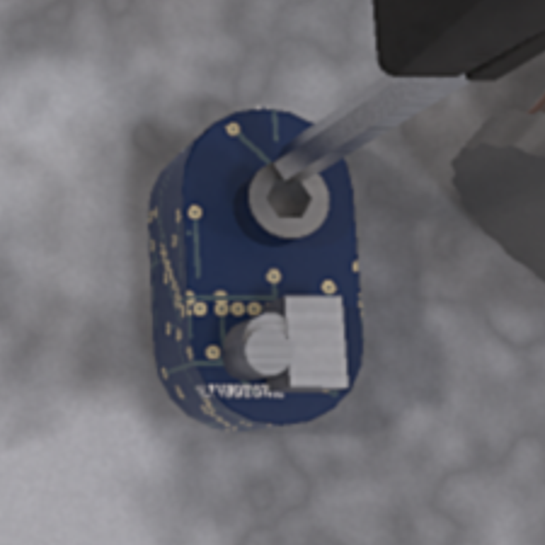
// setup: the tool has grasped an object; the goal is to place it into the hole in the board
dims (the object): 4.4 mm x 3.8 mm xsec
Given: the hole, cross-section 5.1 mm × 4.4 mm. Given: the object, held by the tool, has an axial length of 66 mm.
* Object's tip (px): [293, 164]
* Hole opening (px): [289, 198]
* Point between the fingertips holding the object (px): [518, 19]
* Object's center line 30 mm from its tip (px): [400, 94]
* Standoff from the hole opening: 1 mm
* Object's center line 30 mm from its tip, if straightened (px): [400, 92]
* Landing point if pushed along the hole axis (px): [289, 166]

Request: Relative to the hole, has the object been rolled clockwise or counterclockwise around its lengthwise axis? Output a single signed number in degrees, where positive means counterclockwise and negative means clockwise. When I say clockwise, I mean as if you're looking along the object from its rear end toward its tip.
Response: 0

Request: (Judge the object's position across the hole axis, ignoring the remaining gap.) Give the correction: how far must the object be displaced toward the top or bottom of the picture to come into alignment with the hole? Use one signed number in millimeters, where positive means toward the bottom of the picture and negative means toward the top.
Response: +4 mm

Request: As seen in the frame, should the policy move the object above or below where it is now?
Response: Below
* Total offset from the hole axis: 4 mm
